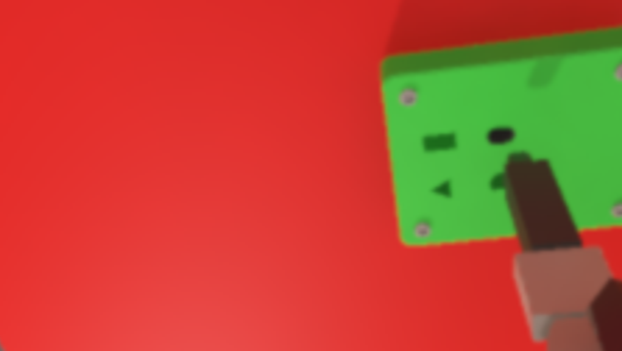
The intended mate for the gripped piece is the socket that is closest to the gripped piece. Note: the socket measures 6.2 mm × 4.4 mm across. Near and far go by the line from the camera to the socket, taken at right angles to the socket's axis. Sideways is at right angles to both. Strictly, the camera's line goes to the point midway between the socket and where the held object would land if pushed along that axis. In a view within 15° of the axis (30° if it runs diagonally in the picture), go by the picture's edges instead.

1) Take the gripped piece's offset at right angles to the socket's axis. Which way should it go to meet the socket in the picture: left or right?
Left
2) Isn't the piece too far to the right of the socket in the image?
Yes
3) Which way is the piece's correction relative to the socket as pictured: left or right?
Left
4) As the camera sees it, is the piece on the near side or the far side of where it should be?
the far side
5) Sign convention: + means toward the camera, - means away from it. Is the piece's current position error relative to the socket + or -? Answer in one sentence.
The error is -.
